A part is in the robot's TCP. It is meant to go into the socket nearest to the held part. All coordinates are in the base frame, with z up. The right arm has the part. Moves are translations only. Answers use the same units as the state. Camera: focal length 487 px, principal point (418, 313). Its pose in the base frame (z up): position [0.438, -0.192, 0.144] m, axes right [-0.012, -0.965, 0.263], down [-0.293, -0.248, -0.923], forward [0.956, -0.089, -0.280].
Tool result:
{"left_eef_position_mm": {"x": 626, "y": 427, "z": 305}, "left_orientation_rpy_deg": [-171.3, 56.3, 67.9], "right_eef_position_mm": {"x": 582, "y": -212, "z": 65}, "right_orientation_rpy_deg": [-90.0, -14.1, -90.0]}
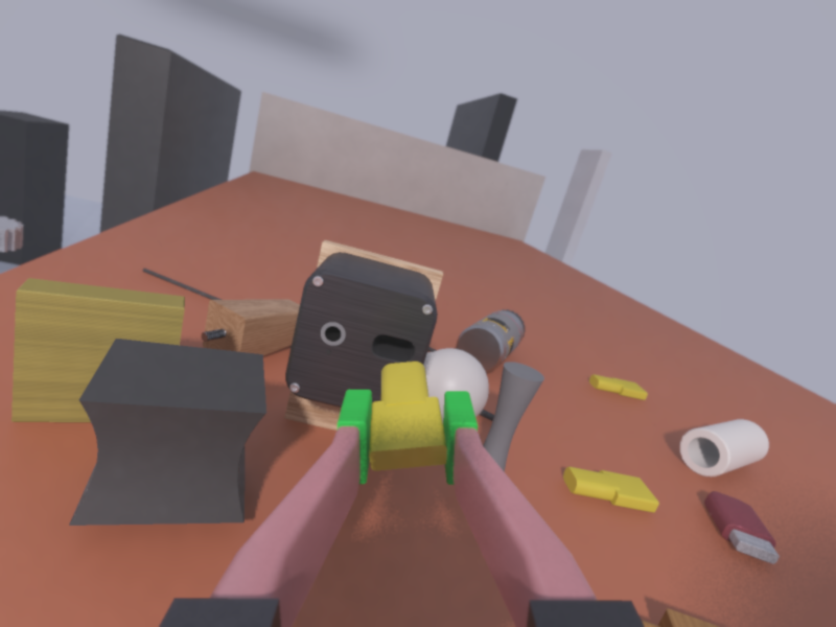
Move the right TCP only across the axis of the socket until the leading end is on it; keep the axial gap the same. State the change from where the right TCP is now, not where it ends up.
{"x": 0, "y": 5, "z": 1}
